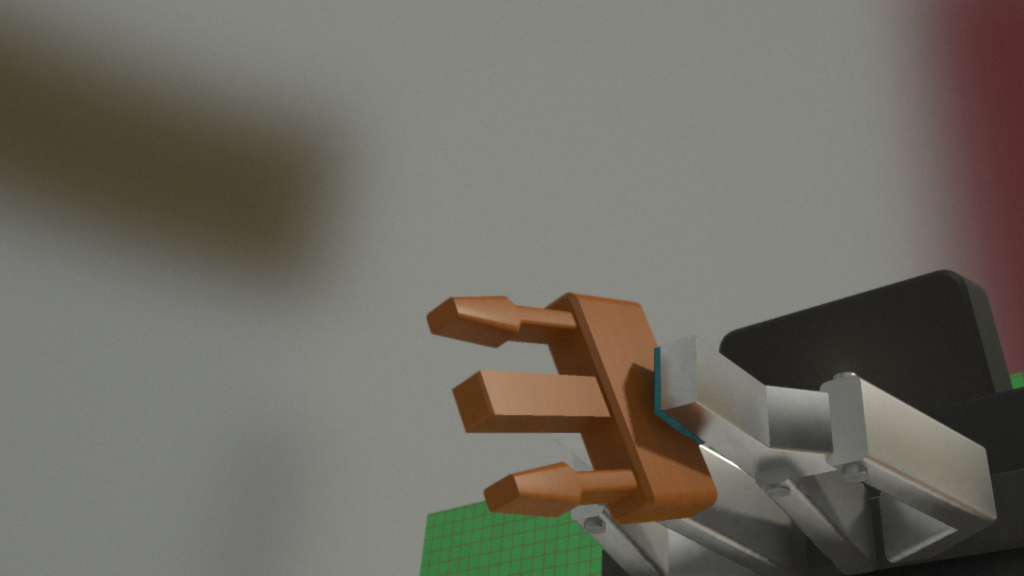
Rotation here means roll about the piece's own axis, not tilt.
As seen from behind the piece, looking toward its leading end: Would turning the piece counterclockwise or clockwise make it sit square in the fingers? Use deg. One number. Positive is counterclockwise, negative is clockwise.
+12.3
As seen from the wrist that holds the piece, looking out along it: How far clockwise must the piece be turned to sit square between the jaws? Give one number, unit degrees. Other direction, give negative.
-12.3
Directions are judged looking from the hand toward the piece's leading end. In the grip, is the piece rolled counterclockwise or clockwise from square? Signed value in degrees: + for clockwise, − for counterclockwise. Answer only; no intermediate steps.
+12.3
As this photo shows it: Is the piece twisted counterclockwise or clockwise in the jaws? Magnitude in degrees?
12.3 degrees counterclockwise
